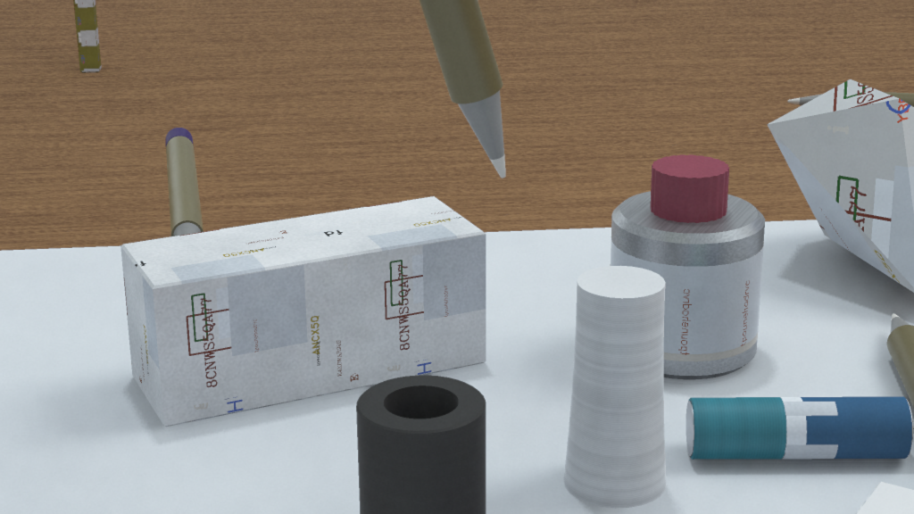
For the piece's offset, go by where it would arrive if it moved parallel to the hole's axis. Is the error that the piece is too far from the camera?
Yes
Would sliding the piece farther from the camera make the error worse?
Yes
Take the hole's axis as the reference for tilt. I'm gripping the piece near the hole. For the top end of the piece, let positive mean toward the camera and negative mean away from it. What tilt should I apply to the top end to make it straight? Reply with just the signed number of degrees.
-7
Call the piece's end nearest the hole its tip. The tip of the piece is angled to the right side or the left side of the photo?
It is angled to the right side.
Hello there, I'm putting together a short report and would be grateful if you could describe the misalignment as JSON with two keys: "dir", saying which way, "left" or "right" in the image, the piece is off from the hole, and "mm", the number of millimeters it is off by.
{"dir": "right", "mm": 16.4}
